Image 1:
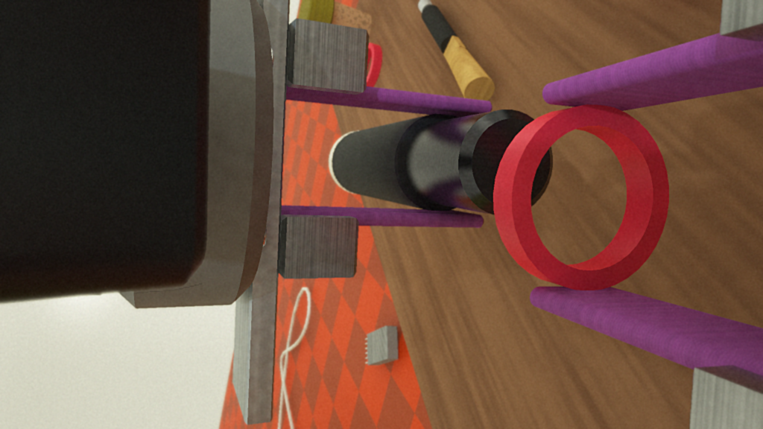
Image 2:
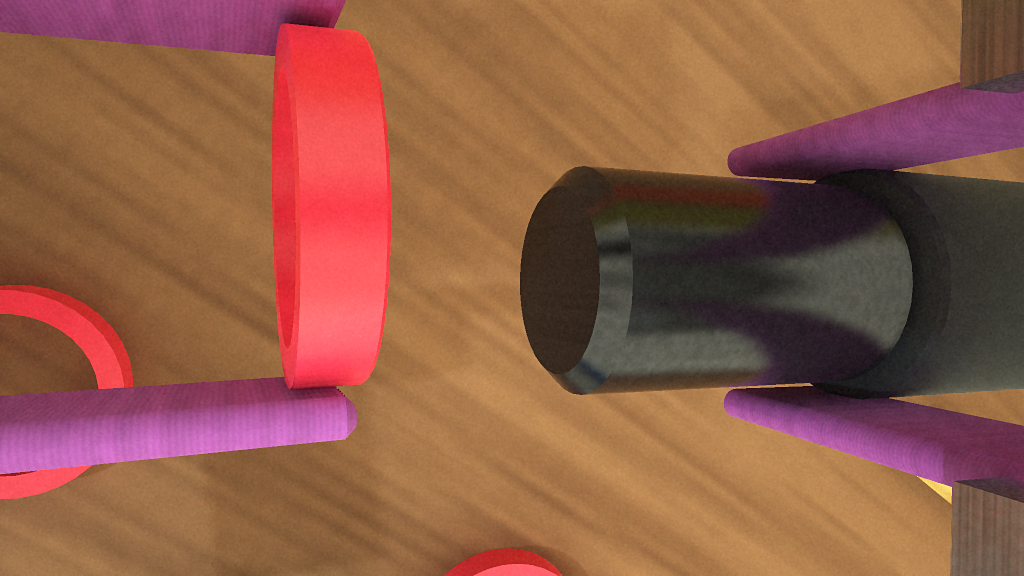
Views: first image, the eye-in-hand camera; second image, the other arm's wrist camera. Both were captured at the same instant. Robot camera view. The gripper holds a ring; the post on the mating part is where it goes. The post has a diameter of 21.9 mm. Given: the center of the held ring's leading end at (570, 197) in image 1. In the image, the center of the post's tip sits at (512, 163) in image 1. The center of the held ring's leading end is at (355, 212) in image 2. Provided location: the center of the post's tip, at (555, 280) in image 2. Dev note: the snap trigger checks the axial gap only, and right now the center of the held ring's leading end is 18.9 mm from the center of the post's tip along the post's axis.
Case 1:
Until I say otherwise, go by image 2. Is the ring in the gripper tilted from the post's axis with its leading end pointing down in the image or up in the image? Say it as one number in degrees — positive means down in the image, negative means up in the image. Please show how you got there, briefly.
Leading end at (355, 212)
10 mm back along its center line: (231, 210)
If it were straight, that would be at (231, 206)
The difference has a component of 4.0 px down in the image
At about 12.28 px/mm, that's 4.0 / 12.28 = 0.3 mm
Its back end leans asin(0.3 / 10) = 2° that way, so its leading end points up in the image
Answer: -2
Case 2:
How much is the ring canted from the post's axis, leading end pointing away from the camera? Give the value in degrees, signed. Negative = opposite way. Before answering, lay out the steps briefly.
If it were straight, the ring would be seen about 81° from end-on
It's seen about 81° from end-on
Its back end leans 81 - 81 = 0°
Answer: 0
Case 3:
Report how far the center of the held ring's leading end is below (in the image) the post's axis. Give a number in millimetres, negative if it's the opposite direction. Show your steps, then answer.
Leading end at (355, 212), post at (555, 280)
Gap along the axis ≈ 18.9 mm
Pushed straight on, it lands at (552, 220)
Its miss has a component of 59.3 px up in the image
Scale that way ≈ 10.43 px/mm
Offset = 59.3 / 10.43 = 5.7 mm
Answer: -5.7
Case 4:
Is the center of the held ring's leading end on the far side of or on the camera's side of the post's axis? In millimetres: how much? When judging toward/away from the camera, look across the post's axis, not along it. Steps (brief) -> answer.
Image 2: leading end at (355, 212), post at (555, 280)
Image 1: leading end at (570, 197), post at (512, 163)
Let g be the gap along the axis, d the offset away from image 2's camera, and s the offset downward in image 2
s ≈ -5.7 mm
In image 2 it looks 17.4 mm out along the axis: 0.91 g + 0.42 d + 0.02 s = 17.4
In image 1 it looks 9.9 mm out along the axis: 0.51 g + 0.86 d + 0.09 s = 9.9
Solving: g = 18.8 mm, d = 1.0 mm
Answer: 1.0 mm to the far side
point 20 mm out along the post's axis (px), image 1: (574, 163)
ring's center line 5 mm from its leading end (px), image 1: (590, 198)
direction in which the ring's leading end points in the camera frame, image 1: [-0.29, -0.06, 0.96]
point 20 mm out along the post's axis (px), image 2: (342, 277)
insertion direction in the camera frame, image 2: [0.93, 0.01, 0.37]
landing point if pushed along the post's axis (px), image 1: (512, 191)
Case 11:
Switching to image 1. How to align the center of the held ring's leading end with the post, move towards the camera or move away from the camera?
towards
